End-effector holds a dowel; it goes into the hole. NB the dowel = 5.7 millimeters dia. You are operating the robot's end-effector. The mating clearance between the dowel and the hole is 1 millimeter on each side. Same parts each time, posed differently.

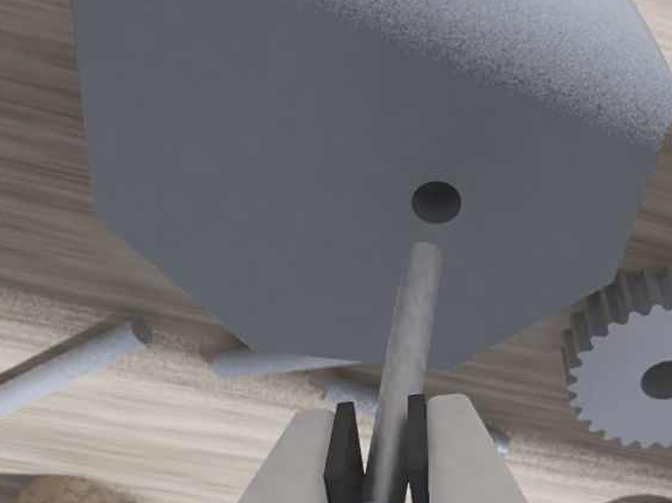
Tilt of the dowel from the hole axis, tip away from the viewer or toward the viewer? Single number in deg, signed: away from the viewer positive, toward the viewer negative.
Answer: -16
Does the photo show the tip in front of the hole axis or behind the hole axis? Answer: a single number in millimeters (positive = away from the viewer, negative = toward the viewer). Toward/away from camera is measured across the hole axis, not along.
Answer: 4.0
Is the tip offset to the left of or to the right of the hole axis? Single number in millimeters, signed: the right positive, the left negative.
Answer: -1.9
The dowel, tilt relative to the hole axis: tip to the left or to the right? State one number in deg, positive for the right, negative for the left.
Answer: 7
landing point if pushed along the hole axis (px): (424, 224)
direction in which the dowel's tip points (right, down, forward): [0.09, -0.84, 0.53]

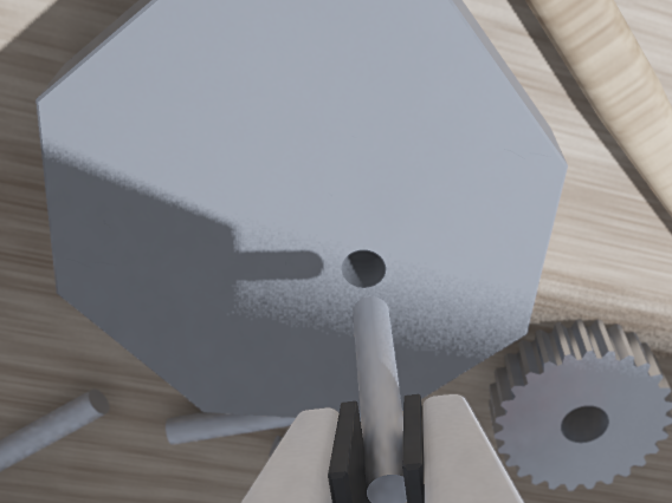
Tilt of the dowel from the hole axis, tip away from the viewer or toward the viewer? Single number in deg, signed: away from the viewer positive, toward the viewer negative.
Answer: 0
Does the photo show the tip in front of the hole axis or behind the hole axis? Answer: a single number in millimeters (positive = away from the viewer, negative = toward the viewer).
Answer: -1.1
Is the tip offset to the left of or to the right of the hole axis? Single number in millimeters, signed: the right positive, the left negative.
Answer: 1.0
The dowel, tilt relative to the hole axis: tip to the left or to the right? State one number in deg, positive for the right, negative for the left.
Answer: -3
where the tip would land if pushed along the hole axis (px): (369, 263)
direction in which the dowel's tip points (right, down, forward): [-0.16, -0.58, 0.80]

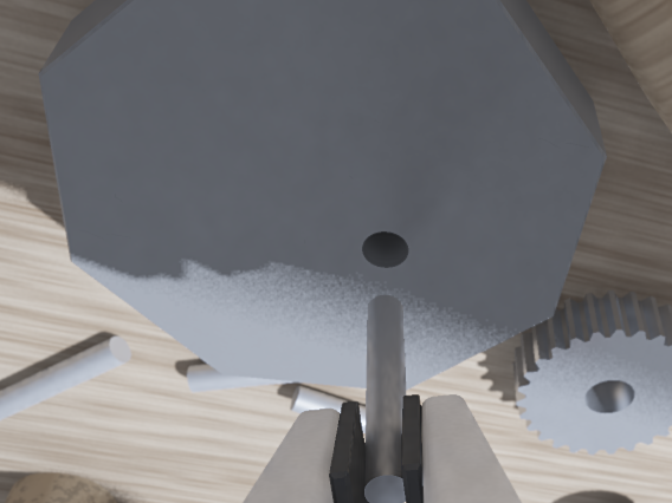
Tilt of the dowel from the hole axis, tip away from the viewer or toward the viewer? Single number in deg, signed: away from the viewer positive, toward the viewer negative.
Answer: 10
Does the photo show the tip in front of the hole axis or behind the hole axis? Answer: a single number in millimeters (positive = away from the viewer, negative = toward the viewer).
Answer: 3.2
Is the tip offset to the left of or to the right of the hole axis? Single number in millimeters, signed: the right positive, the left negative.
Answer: 0.5
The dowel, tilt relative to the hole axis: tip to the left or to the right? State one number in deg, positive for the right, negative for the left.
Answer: -2
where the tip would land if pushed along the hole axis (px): (387, 265)
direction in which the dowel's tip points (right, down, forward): [-0.10, -0.58, 0.81]

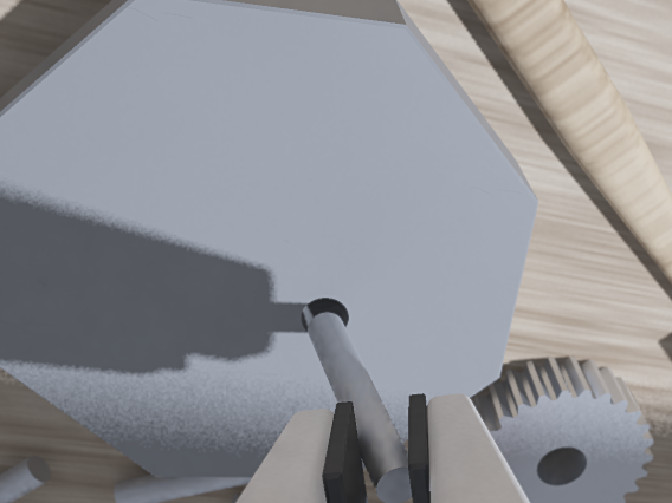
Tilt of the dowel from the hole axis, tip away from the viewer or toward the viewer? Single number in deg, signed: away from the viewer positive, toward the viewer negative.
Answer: 3
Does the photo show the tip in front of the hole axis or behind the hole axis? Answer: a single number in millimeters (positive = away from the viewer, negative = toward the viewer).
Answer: -0.1
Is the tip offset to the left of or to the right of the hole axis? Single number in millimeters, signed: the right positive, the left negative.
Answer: 0.0
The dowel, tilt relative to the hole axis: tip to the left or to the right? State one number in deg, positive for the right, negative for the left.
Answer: -10
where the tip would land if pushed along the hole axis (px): (324, 317)
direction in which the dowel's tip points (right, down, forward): [-0.36, -0.49, 0.79]

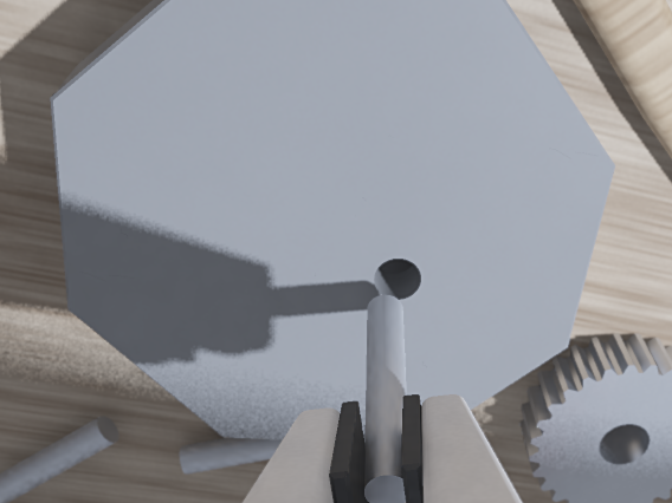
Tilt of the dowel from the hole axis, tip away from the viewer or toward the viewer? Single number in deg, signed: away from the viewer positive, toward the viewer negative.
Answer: -2
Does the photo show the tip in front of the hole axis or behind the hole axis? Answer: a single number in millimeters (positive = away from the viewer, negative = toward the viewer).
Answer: 2.6
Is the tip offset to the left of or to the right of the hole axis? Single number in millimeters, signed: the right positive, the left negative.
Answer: -2.5
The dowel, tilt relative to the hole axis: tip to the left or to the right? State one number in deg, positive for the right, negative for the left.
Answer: 2
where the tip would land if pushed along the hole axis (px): (383, 294)
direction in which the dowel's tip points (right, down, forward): [-0.10, -0.58, 0.81]

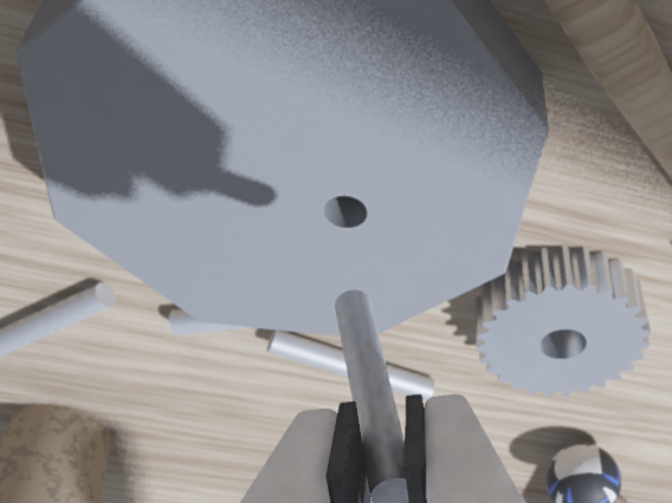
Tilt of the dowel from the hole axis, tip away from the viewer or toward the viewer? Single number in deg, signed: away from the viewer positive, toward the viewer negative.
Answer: 14
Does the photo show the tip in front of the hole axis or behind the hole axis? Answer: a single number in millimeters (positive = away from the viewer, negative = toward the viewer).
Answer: -3.7
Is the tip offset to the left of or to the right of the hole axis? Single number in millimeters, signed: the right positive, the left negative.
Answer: 2.6
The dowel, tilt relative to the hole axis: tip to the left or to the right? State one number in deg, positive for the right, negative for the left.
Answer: -10
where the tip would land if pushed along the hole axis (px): (361, 198)
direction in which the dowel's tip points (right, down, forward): [-0.23, -0.61, 0.76]

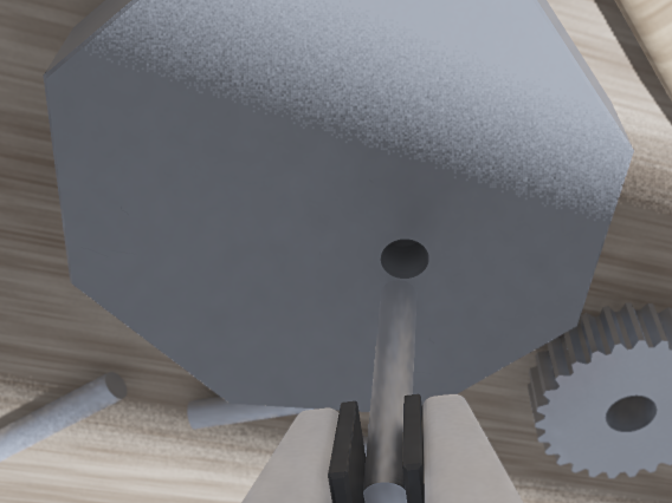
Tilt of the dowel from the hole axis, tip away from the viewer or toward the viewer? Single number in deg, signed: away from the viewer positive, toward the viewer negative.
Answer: 0
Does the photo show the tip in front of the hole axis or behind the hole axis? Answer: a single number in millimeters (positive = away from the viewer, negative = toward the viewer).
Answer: 3.6
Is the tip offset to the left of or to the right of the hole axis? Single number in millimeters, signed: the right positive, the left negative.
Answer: -1.2
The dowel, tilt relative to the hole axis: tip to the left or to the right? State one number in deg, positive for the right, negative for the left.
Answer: 4
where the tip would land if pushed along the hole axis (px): (398, 277)
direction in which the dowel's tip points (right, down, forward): [-0.03, -0.66, 0.75]

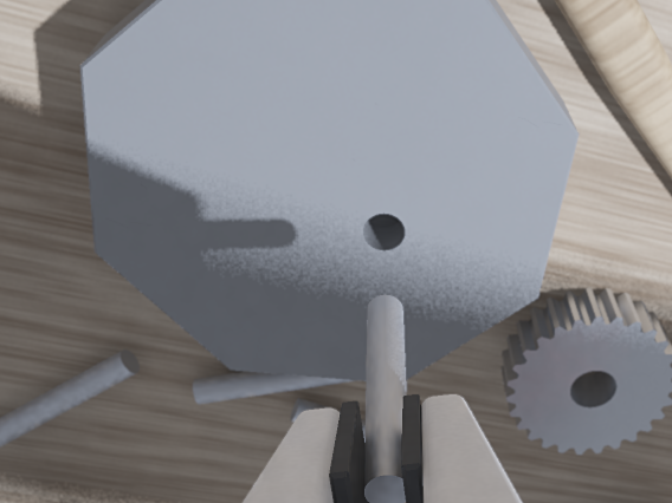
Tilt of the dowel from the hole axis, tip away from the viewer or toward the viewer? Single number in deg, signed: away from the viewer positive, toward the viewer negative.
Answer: 0
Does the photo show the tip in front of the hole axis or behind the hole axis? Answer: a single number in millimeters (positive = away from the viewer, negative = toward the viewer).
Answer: 0.0
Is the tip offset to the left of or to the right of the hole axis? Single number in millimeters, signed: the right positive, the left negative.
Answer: 0.0
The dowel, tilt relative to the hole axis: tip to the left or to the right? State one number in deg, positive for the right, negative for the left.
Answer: 0
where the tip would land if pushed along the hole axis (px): (384, 232)
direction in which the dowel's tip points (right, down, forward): [-0.10, -0.58, 0.81]
